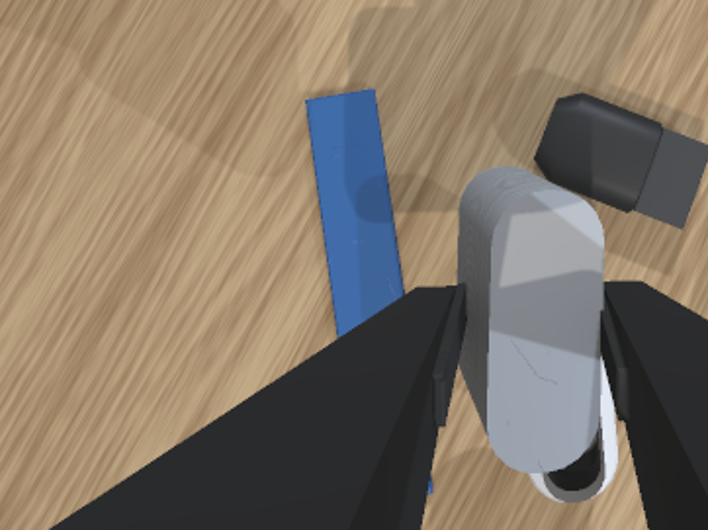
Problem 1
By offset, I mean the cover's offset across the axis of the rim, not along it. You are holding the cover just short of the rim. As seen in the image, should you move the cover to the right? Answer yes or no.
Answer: Yes

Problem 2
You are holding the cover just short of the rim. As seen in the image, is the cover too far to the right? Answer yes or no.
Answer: No

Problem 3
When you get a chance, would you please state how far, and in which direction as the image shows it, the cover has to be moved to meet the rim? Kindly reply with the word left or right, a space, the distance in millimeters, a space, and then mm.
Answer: right 14.1 mm

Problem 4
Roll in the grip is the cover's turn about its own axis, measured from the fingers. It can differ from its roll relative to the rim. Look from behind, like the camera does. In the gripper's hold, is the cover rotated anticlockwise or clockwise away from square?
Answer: It's rotated clockwise by 3 degrees.

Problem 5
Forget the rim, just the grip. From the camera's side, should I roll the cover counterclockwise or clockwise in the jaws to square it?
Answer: counterclockwise

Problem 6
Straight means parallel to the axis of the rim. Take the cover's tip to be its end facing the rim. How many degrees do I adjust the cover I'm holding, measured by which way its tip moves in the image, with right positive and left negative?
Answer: 14°

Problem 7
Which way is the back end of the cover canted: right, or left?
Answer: It's canted right.

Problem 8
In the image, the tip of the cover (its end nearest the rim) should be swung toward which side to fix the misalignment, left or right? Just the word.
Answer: right

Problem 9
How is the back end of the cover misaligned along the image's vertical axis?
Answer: Tilted down

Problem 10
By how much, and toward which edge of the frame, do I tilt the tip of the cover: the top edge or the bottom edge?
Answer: 5° toward the bottom edge

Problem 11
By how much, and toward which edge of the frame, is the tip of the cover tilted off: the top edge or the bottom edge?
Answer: 5° toward the top edge

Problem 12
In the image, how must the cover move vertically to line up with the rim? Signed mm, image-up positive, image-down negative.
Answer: -30.0 mm

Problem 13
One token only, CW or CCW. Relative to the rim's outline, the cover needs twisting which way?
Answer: CCW

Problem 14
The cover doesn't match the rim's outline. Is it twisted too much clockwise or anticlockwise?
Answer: clockwise
